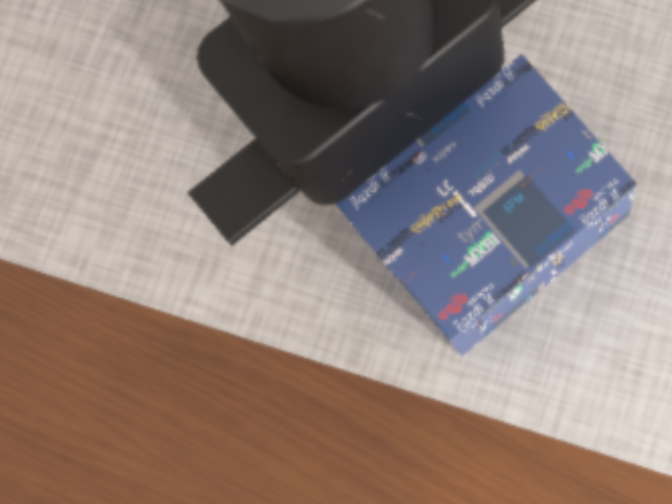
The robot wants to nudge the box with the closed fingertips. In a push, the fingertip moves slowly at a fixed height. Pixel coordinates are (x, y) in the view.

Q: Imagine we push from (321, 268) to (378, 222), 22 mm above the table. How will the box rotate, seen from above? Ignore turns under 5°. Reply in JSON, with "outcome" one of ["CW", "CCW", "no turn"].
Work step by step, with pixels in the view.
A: In the view, it goes mostly right.
The center of mass is at (490, 210).
The push's line passes above the center of mass.
Pushing right, above the center of mass, turns it clockwise.
Answer: {"outcome": "CW"}
